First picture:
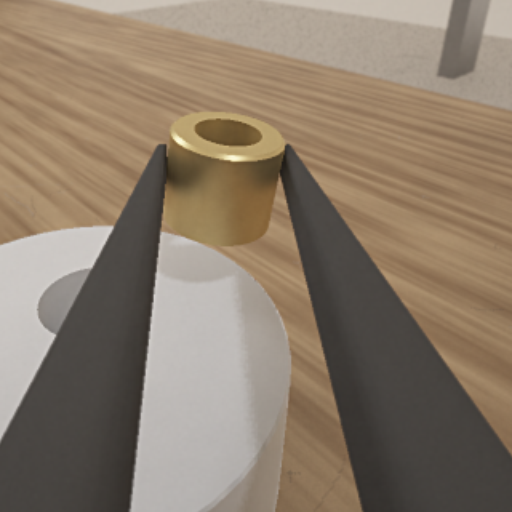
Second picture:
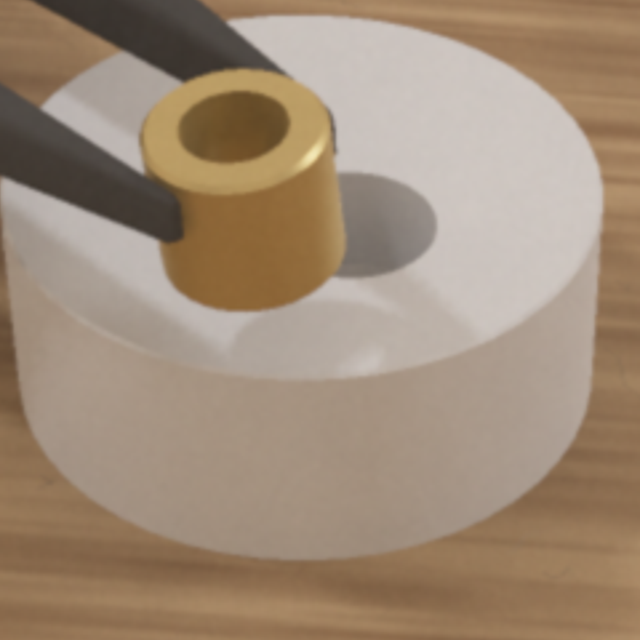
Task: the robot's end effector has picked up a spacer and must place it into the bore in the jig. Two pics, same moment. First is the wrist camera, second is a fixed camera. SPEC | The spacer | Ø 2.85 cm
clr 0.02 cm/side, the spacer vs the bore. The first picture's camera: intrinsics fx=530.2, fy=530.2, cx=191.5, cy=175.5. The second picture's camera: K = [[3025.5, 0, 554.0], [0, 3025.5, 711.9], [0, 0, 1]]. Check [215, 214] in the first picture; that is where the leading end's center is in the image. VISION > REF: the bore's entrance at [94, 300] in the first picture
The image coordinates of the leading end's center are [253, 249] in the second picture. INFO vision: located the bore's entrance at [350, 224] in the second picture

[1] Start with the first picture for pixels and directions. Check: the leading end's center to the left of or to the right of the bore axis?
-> right
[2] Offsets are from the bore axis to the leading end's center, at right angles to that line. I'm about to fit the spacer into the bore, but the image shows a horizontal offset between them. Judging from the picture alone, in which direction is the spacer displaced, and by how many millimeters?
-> Right, 33.0 mm.
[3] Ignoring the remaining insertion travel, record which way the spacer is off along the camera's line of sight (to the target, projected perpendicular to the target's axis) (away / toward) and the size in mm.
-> Away, 9.4 mm
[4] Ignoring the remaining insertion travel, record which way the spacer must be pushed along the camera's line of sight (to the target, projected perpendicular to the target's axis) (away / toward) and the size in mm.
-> Toward, 9.4 mm
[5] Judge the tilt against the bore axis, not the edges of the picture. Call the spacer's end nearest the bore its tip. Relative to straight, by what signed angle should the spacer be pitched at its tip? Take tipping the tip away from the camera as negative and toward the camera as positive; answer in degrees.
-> +2°
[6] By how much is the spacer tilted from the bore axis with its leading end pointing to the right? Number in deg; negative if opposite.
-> -6
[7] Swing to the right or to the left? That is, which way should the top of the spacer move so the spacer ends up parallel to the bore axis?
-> left
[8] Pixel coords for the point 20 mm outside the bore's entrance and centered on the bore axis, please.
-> [87, 236]
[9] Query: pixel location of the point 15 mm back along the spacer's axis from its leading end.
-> [223, 164]
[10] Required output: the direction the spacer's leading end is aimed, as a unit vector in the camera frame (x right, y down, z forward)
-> [-0.10, 0.88, 0.46]
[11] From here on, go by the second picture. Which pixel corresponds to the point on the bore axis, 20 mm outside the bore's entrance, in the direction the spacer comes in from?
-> [349, 124]
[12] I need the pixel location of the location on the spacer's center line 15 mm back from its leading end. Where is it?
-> [241, 174]
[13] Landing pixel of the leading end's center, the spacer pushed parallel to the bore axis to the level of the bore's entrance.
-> [257, 343]
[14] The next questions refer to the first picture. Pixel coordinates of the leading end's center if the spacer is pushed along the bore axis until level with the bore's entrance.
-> [215, 271]
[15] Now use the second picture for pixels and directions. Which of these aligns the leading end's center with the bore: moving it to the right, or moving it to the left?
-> right
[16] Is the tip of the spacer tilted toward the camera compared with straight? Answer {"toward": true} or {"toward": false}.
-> {"toward": false}
